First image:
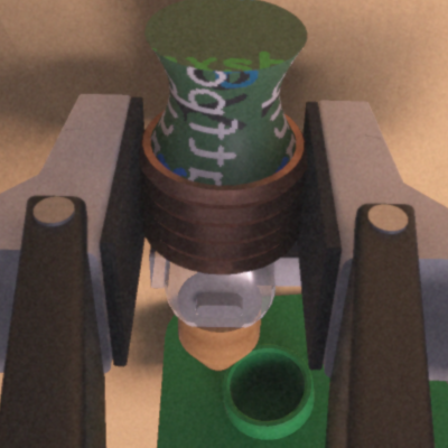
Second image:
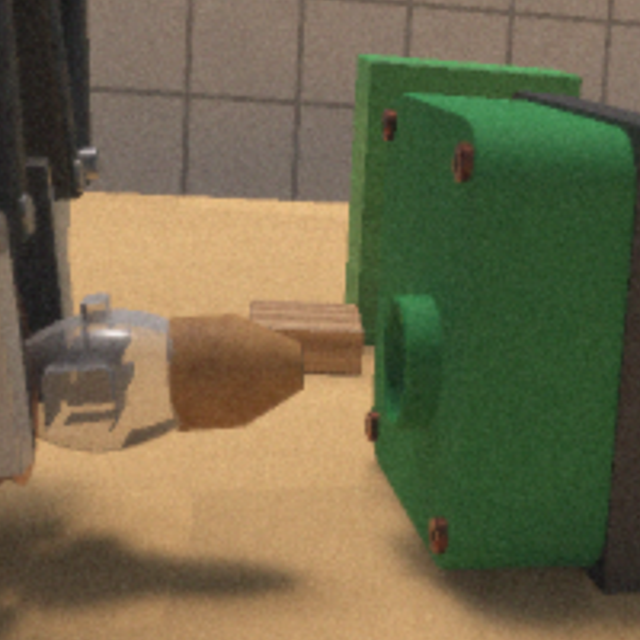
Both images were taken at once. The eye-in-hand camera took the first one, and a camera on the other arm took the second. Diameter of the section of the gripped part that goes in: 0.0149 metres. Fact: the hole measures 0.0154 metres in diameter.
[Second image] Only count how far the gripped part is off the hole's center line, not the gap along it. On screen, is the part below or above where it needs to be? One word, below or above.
below
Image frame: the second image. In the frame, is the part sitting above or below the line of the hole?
Below
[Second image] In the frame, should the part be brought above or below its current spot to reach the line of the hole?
Above
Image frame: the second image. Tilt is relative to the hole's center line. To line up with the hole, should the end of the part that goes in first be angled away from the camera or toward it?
away
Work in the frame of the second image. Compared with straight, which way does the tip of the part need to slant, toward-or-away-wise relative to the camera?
Away from the camera
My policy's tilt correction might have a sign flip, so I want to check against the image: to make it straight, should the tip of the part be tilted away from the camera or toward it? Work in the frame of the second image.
The tip should be tilted away from the camera.
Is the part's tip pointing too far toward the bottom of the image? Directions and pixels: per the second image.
No
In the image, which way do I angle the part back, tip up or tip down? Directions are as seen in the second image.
Tip down
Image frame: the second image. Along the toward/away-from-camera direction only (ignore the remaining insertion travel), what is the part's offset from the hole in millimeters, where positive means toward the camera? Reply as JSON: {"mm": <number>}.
{"mm": 8.3}
